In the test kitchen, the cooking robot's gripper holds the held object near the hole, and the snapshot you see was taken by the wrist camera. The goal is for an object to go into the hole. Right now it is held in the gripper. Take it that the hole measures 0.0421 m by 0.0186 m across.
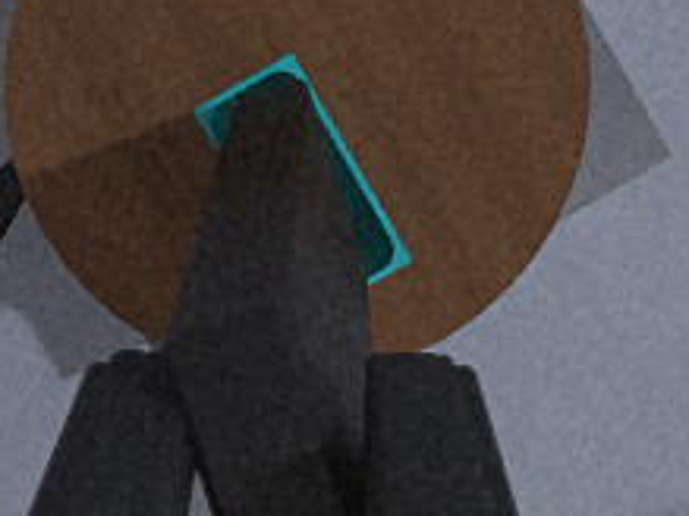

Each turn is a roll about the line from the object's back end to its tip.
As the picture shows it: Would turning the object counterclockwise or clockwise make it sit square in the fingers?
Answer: Clockwise

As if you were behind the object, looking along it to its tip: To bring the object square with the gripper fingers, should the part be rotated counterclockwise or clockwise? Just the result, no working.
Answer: Clockwise
